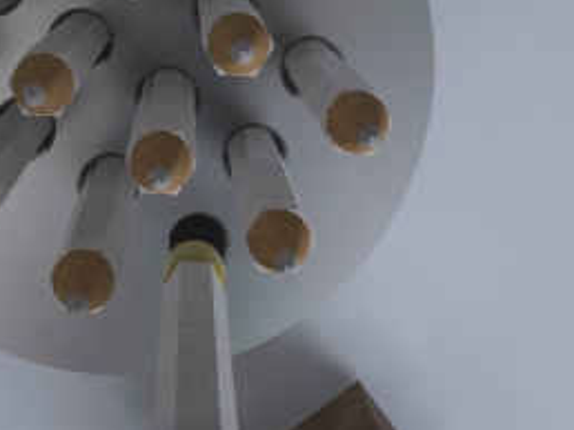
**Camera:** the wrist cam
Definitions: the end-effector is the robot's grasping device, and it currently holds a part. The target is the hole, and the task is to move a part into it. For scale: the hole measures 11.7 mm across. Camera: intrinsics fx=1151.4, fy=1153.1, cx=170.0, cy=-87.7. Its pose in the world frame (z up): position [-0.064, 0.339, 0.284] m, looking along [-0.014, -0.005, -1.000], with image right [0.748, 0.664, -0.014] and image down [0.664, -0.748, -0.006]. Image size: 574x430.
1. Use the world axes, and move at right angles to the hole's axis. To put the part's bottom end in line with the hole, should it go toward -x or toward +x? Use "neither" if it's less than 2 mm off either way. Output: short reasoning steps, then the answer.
Move to the right ≈ 0.8 mm, along [0.73, 0.68, 0.00]
Move further from the camera ≈ 0.3 mm, along [0.68, -0.73, 0.00]
x: 0.8 × 0.73 + 0.3 × 0.68 = 0.8 mm
Answer: neither
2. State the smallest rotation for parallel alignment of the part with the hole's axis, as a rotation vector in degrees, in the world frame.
[0, 0, 0]
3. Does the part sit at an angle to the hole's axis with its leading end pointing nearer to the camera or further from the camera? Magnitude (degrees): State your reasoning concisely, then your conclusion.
If it were straight, the part would be seen about 17° from end-on
It's seen about 17° from end-on
Its back end leans 17 - 17 = 0°
Answer: 0°
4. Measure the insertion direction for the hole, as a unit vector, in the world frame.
[0.00, 0.00, -1.00]
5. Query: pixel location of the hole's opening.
(197, 244)
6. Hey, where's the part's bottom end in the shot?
(194, 267)
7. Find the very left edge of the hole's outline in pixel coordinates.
(168, 245)
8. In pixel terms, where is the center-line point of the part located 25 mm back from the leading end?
(194, 313)
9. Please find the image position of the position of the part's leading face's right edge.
(217, 267)
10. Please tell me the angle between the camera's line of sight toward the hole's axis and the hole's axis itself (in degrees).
16
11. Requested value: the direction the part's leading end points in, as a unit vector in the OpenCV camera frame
[0.02, 0.01, 1.00]
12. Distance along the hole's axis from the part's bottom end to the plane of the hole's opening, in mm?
16.6 mm
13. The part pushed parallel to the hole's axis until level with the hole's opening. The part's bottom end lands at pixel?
(193, 242)
